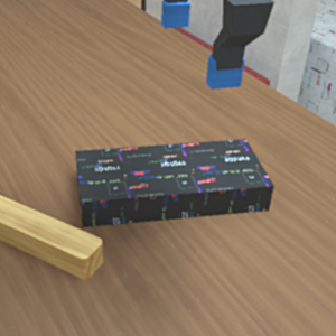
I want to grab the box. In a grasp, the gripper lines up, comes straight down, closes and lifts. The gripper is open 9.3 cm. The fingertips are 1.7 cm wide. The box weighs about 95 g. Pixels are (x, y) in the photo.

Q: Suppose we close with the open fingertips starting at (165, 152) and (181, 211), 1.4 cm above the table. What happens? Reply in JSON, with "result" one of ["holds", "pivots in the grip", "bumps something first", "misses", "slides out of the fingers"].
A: {"result": "holds"}
